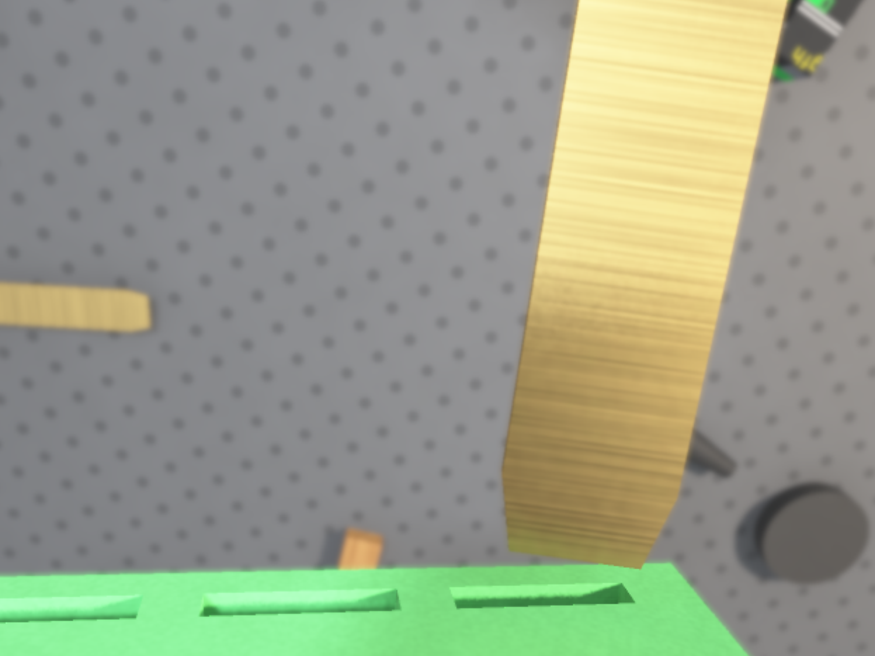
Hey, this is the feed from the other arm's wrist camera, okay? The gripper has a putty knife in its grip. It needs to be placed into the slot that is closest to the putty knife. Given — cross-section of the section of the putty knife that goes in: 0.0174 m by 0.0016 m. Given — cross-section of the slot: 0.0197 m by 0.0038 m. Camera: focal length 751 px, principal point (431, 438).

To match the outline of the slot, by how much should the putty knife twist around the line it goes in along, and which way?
Anticlockwise, 12°.
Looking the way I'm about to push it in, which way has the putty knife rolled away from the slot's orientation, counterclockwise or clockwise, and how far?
Clockwise, 12°.
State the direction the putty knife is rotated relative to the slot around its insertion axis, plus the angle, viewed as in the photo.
clockwise, 12°
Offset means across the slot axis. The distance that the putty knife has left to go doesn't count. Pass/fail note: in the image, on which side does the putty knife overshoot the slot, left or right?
Right
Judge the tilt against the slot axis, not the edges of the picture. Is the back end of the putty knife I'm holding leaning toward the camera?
No.
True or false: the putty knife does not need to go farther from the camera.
False
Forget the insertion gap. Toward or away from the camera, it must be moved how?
Away from the camera
